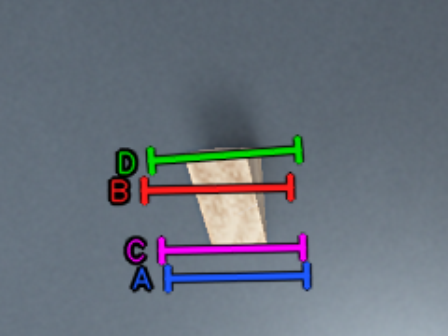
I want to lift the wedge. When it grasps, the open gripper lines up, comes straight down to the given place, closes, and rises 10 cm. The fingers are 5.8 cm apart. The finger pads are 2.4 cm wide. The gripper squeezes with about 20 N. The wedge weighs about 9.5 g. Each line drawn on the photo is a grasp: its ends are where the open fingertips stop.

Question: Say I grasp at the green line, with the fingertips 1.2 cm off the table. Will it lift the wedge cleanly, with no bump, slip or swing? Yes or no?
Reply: Yes
